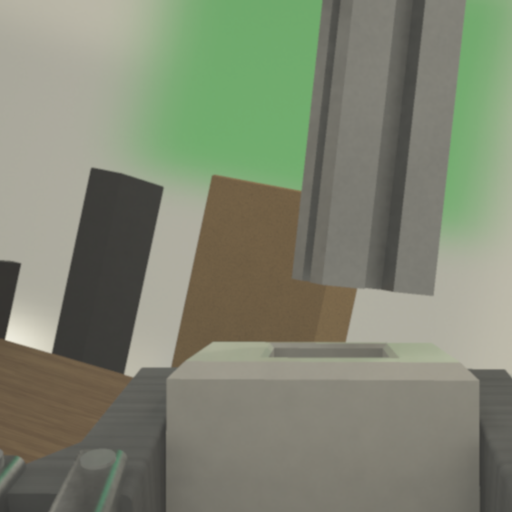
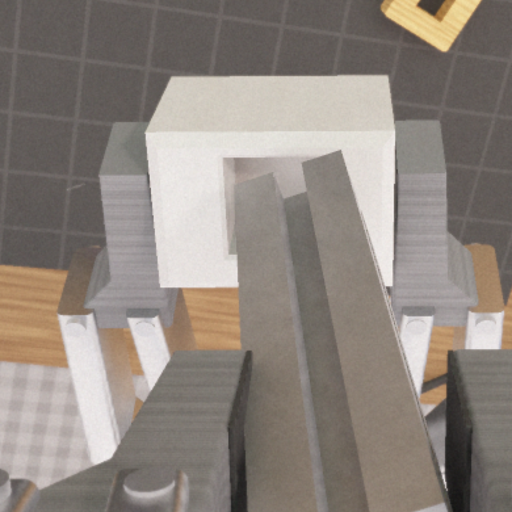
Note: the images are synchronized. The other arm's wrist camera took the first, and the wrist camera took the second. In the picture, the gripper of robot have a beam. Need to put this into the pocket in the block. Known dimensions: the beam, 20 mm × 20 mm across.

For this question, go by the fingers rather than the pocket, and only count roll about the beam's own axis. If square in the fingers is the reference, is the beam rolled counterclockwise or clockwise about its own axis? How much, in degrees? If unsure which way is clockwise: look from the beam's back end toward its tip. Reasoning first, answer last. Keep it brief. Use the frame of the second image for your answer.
Across its tip, its midline runs from (252,232) to (357,197)
Square in the fingers, that would run from (249,218) to (359,212)
So it's rolled about 17° counterclockwise
Answer: Counterclockwise, 17 deg
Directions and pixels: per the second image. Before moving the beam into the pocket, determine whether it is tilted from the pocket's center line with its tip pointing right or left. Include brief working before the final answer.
Tip at (304,215)
50 mm back along its center line: (333,370)
If it were straight, that would be at (293,370)
The difference has a component of 39.4 px right
At about 7.24 px/mm, that's 39.4 / 7.24 = 5.4 mm
Its back end leans asin(5.4 / 50) = 6° that way, so its tip points left
Answer: Left
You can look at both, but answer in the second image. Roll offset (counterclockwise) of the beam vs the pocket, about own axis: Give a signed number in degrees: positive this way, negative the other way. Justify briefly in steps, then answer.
Across its tip, its midline runs from (252,232) to (357,197)
Matched to the pocket, that would run from (249,218) to (359,212)
So it's rolled about 17° counterclockwise
Answer: +17
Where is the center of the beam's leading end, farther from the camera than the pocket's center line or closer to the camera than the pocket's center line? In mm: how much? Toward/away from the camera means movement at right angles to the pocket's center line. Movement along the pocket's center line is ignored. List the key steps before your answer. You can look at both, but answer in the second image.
The second image: tip at (304,215), pocket at (278,208)
The first image: tip at (358,286), pocket at (328,349)
Let g be the gap along the axis, d the offset away from the second image's camera, and s the offset to the right in the second image
s ≈ 5.0 mm
In the second image it looks 0.6 mm out along the axis: 0.43 g + 0.9 d - 0.03 s = 0.6
In the first image it looks 11.3 mm out along the axis: 0.99 g - 0.11 d - 0.01 s = 11.3
Solving: g = 11.0 mm, d = -4.4 mm
Answer: Closer, 4.4 mm
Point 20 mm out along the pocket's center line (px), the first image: (328,235)
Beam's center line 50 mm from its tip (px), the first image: (389,11)
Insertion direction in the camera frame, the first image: [0.00, 1.00, -0.01]
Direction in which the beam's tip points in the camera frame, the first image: [-0.11, 0.99, 0.00]
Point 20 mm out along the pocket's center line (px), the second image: (272,257)
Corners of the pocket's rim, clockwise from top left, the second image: (221,159), (331,158), (332,256), (227,256)
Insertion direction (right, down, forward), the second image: [0.00, -0.44, 0.90]
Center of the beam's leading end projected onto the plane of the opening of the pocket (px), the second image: (306,190)
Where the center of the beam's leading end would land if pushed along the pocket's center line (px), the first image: (358,347)
